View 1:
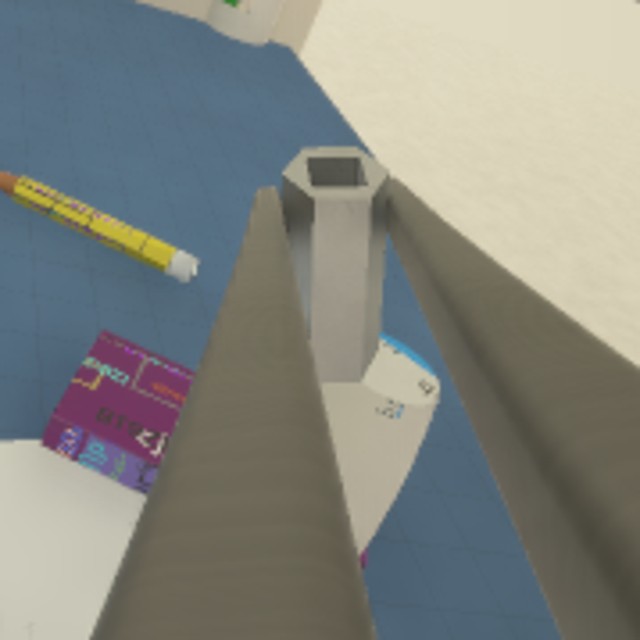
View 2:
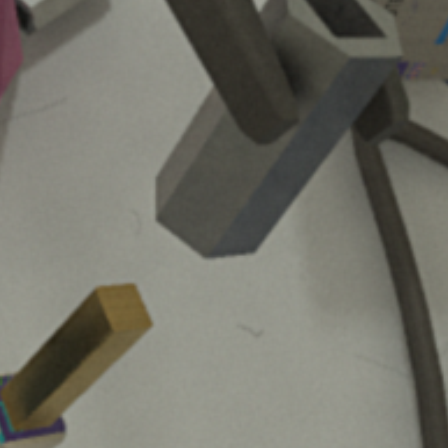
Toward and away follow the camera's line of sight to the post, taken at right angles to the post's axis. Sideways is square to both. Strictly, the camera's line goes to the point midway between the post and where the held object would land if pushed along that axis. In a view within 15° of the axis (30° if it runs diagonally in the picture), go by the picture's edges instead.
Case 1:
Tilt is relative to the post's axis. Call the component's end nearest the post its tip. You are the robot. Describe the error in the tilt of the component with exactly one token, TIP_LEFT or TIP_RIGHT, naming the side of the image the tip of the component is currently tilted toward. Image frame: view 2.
TIP_RIGHT
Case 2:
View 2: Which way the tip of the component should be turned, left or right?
It should be turned to the left.
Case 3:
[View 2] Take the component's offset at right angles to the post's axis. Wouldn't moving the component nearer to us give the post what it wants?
No
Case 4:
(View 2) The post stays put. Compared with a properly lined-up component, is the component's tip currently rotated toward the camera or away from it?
The tip is rotated 2° toward the camera.
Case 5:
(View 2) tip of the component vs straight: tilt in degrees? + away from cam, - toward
-2°
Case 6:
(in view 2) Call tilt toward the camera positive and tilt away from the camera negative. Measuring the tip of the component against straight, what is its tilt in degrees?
+2°
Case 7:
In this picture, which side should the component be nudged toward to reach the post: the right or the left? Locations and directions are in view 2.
It should be nudged toward the right.
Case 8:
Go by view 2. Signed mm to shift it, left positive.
-0.7 mm
